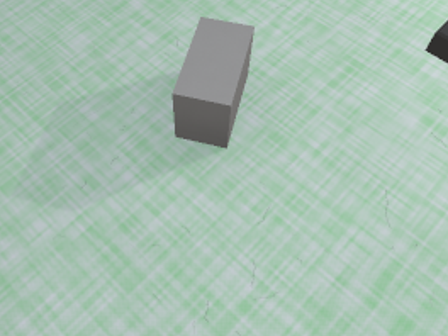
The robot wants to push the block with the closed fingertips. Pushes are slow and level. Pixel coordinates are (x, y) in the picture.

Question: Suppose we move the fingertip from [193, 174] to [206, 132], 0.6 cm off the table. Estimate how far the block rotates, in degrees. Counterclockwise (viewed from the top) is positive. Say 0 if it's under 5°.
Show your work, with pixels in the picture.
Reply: In the picture, it goes mostly up.
The center of mass is at [213, 83]. Projected to the push's height, it's at [213, 98].
The push's line passes through the center of mass.
Pushing up, through the center of mass, slides it with almost no turn.
Answer: 0
